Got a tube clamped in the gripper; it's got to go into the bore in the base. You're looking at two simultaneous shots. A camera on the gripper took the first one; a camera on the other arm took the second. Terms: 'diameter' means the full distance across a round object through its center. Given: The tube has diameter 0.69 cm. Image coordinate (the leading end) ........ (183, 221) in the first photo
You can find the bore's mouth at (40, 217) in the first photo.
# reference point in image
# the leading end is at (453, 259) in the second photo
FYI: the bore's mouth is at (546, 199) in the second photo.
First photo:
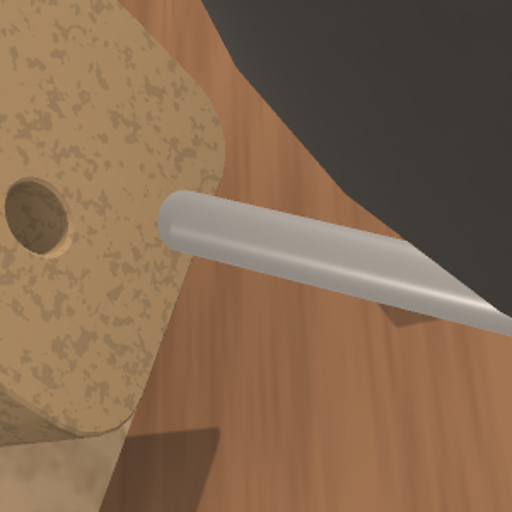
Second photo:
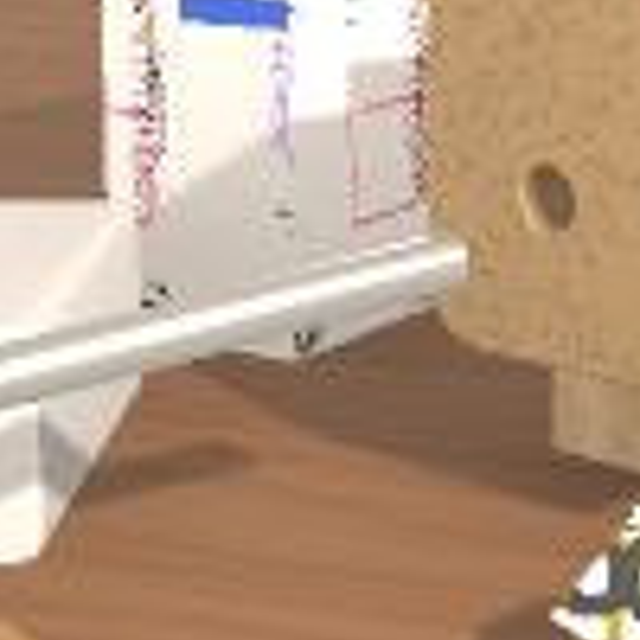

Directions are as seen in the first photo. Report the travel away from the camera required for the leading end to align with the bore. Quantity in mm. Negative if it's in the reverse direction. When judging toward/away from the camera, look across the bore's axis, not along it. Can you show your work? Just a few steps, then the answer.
The first photo: leading end at (183, 221), bore at (40, 217)
The second photo: leading end at (453, 259), bore at (546, 199)
Let g be the gap along the axis, d the offset away from the first photo's camera, and s the offset downward in the first photo
s ≈ 3.0 mm
In the first photo it looks 13.6 mm out along the axis: 0.69 g + 0.73 d - 0.01 s = 13.6
In the second photo it looks 12.3 mm out along the axis: 0.67 g - 0.34 d + 0.66 s = 12.3
Solving: g = 16.8 mm, d = 2.8 mm
Final answer: -2.8
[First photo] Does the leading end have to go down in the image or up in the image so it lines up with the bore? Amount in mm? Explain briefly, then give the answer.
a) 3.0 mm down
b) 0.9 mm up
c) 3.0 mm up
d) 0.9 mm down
Leading end at (183, 221), bore at (40, 217)
Gap along the axis ≈ 16.8 mm
Pushed straight in, it lands at (69, 240)
Its miss has a component of 27.8 px down in the image
Scale that way ≈ 9.16 px/mm
Offset = 27.8 / 9.16 = 3.0 mm
Final answer: c
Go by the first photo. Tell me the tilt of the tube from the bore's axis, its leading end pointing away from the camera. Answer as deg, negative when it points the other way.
+9
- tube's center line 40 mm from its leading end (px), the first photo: (471, 291)
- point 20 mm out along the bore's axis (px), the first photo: (179, 192)
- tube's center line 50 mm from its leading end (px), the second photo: (52, 364)
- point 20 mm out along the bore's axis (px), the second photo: (434, 229)
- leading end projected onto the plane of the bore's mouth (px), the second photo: (547, 233)
